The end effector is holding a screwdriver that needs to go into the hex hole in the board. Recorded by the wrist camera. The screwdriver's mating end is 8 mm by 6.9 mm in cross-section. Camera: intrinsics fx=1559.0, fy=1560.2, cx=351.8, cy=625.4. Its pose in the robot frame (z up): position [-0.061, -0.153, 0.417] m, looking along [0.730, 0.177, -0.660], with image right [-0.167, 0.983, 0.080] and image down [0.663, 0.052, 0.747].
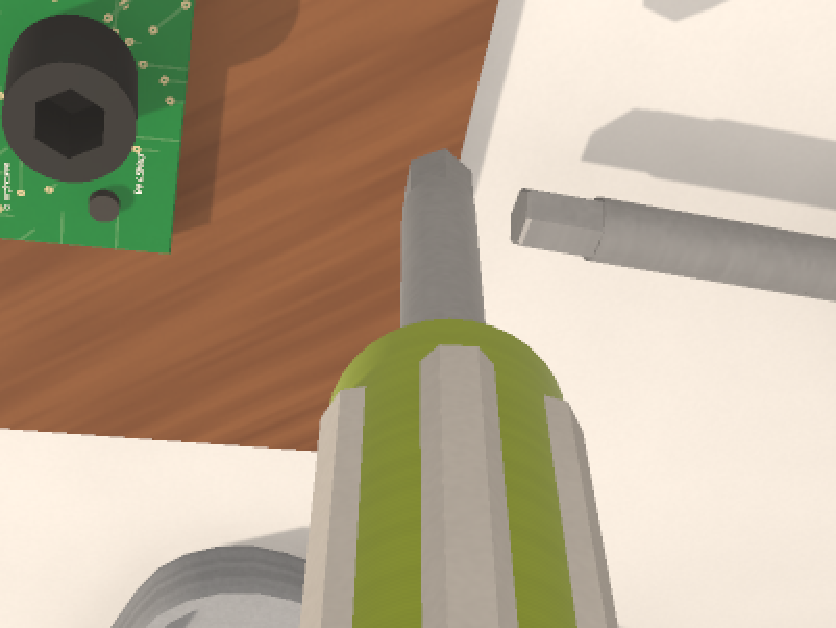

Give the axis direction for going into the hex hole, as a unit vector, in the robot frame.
[0.00, 0.00, -1.00]
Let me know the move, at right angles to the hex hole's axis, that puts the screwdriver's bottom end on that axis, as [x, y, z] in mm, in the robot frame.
[0.7, -41.5, 0.0]
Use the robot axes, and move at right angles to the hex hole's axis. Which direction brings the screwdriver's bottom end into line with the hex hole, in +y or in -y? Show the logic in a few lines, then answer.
Move right ≈ -40.9 mm, along [-0.18, 0.98, 0.00]
Move away from the camera ≈ -7.0 mm, along [0.98, 0.18, 0.00]
y: -40.9 × 0.98 + -7.0 × 0.18 = -41.3 mm
So: -y
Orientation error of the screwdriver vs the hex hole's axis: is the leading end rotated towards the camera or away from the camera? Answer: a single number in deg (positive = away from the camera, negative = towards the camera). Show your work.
If it were straight, the screwdriver would be seen about 33° from end-on
It's seen about 20° from end-on
Its rear end leans 33 - 20 = 13° towards the camera, so its leading end points away from the camera
So: +13
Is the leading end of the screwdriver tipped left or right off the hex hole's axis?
right
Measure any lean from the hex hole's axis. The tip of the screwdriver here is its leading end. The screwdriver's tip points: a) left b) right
b
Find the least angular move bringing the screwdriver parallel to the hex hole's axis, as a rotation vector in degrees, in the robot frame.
[-8, 11, 0]
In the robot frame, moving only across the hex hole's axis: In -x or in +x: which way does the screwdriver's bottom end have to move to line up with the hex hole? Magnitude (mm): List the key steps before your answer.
Move right ≈ -40.9 mm, along [-0.18, 0.98, 0.00]
Move away from the camera ≈ -7.0 mm, along [0.98, 0.18, 0.00]
x: -40.9 × -0.18 + -7.0 × 0.98 = 0.5 mm
So: 0.5 mm +x
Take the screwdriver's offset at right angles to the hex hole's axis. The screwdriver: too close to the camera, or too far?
Too far
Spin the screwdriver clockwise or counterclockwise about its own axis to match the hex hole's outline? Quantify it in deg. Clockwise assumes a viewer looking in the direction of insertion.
0°
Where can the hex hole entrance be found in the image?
(69, 124)
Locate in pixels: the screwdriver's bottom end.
(437, 181)
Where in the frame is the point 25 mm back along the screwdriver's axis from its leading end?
(440, 268)
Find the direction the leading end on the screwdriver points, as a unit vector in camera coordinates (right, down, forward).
[0.03, -0.59, 0.81]
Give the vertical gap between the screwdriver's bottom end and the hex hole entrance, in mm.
4.8
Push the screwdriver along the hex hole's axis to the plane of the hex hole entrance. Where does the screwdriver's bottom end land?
(432, 158)
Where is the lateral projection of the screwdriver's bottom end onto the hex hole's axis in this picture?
(67, 147)
